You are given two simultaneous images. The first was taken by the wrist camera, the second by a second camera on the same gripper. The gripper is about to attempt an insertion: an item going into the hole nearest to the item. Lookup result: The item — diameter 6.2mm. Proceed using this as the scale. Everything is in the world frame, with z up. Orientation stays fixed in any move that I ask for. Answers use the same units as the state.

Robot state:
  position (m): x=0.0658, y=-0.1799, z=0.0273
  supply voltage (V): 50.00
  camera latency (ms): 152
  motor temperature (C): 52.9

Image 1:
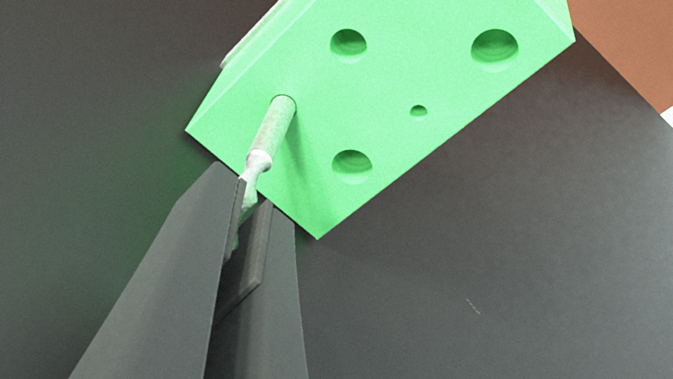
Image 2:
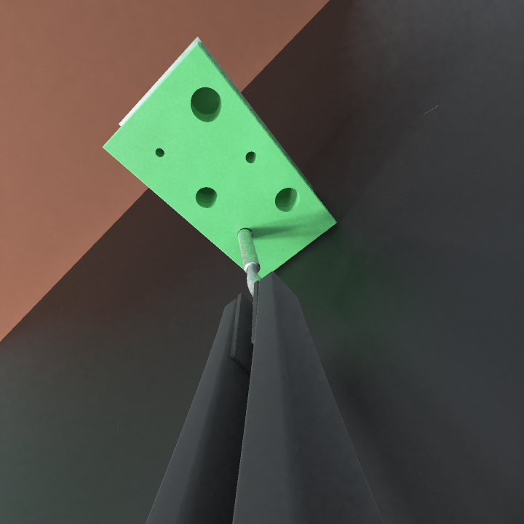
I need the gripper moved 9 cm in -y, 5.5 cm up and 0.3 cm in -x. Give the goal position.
x=0.0628, y=-0.2699, z=0.0823
